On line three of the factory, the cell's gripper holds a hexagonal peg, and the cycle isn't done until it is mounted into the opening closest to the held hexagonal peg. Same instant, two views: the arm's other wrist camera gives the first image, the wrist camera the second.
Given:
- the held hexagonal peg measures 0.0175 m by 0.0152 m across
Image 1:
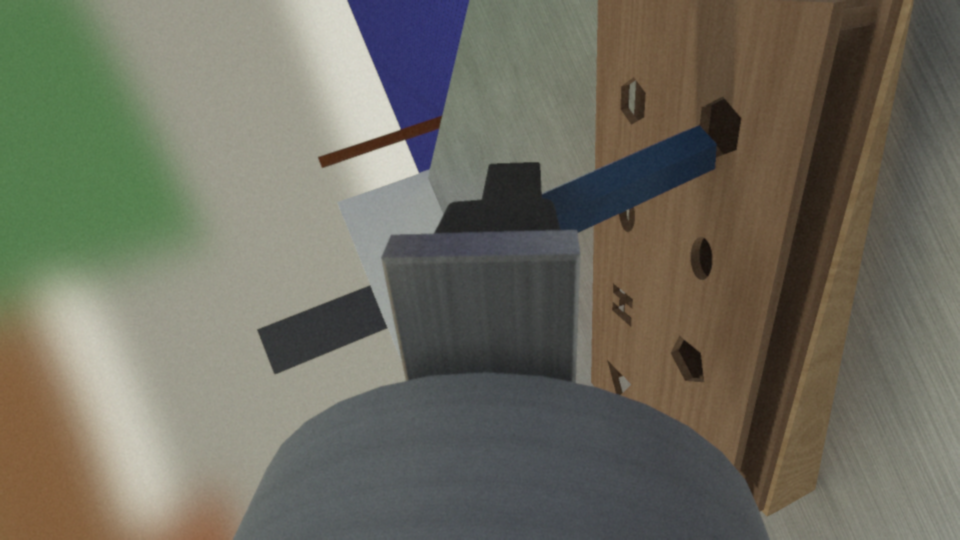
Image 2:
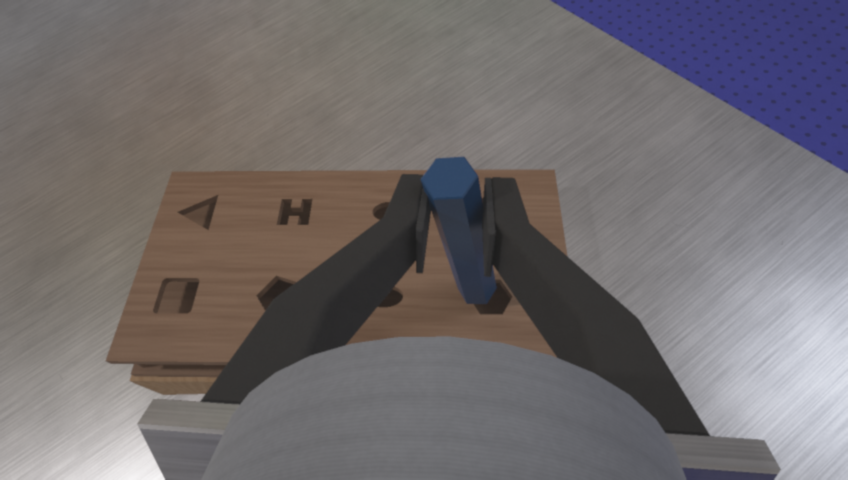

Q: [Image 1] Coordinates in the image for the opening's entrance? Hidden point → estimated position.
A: (718, 128)
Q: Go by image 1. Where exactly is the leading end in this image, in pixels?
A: (699, 149)
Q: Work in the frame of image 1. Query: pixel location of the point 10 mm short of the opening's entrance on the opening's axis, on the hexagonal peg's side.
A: (693, 133)
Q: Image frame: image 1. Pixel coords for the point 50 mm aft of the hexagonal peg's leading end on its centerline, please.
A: (572, 206)
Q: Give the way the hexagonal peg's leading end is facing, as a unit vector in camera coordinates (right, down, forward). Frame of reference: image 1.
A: [0.88, -0.41, 0.23]
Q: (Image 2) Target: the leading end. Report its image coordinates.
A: (477, 288)
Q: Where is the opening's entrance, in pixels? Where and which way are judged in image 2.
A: (490, 296)
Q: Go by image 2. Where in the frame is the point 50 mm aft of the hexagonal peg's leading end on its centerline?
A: (464, 236)
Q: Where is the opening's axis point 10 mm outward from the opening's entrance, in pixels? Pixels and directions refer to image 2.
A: (492, 287)
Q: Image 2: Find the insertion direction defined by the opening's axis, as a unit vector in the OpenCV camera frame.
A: [0.03, 0.51, 0.86]
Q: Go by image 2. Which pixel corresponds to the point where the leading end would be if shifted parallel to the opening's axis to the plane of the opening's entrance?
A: (476, 293)
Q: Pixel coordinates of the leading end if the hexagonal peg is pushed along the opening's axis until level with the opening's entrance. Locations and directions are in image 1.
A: (713, 146)
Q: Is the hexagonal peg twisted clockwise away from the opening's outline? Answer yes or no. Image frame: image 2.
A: Yes
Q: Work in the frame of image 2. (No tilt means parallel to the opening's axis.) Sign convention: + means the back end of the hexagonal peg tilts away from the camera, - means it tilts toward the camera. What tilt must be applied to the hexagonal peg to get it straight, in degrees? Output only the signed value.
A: +5
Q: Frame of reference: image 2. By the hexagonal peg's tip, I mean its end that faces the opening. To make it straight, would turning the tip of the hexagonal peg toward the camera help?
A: Yes
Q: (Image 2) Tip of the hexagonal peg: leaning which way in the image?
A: Right
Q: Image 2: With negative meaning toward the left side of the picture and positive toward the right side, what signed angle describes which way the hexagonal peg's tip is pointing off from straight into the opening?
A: +8°
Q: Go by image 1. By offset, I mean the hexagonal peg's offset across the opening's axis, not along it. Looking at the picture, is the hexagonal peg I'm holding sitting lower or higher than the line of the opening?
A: lower
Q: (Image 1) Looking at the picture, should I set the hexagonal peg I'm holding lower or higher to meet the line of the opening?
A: higher
